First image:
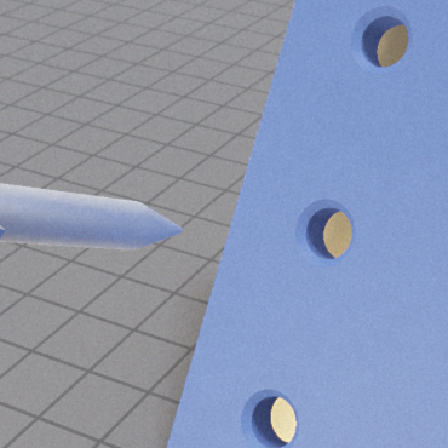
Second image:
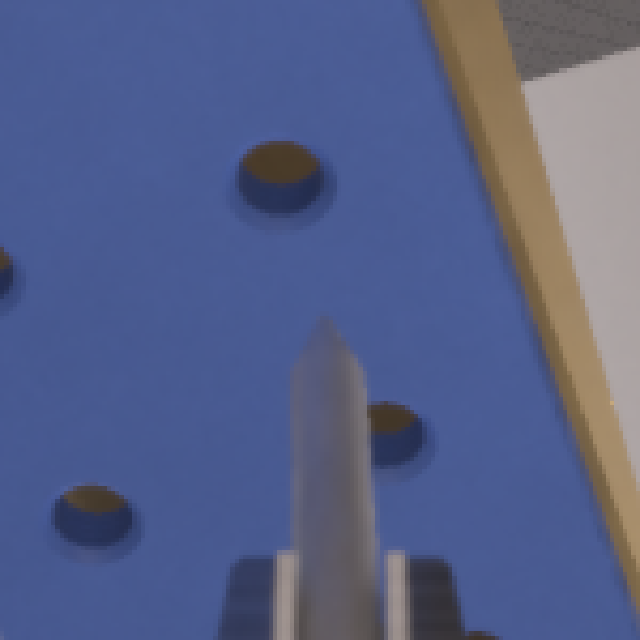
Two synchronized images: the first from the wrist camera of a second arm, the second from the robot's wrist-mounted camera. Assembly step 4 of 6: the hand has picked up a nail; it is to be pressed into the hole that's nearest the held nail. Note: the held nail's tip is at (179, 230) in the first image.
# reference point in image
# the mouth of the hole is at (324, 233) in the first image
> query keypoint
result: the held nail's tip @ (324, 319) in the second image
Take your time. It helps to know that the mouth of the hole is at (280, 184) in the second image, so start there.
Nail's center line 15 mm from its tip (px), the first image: (88, 221)
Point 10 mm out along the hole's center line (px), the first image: (288, 229)
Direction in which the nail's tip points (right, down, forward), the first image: [0.42, 0.10, 0.90]
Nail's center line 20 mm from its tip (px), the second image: (332, 481)
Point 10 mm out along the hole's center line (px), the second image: (278, 246)
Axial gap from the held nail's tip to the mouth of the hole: 26.4 mm
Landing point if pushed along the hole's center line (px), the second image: (322, 146)
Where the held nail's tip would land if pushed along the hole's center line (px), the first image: (293, 239)

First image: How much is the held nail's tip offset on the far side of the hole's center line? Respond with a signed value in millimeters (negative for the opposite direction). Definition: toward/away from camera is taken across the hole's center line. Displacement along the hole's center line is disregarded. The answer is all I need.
5.0

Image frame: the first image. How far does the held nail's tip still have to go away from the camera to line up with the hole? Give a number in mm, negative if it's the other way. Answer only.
-5.0

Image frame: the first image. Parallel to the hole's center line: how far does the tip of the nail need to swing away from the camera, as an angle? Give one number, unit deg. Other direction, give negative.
1

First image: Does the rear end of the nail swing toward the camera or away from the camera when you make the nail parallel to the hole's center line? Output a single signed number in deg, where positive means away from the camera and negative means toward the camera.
-1

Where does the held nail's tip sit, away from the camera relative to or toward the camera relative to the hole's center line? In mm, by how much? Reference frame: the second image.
3.7 mm toward

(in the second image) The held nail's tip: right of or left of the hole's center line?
Right

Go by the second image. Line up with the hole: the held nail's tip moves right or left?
Left
